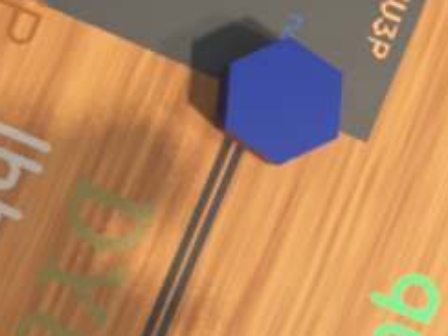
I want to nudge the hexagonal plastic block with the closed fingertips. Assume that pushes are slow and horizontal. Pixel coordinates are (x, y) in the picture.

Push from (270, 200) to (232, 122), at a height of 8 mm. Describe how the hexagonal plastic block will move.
It slides, and turns clockwise by about 20° (seen from above).

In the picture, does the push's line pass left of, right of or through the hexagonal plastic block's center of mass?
Left of it

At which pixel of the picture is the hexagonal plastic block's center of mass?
(277, 101)

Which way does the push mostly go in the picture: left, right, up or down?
up
